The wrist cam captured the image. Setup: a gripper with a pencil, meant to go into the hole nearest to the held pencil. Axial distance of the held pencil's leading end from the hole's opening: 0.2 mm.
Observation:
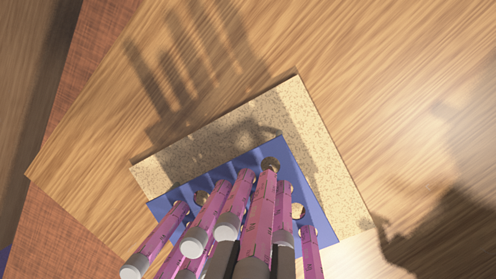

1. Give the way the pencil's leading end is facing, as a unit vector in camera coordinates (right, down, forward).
[0.14, -0.24, 0.96]

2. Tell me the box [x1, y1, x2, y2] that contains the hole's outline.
[260, 156, 280, 175]

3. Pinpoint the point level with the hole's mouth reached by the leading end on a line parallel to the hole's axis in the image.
(270, 165)

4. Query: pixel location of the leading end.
(270, 165)

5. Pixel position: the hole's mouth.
(270, 165)

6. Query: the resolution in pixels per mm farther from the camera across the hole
1.5

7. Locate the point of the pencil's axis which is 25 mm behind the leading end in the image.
(267, 180)
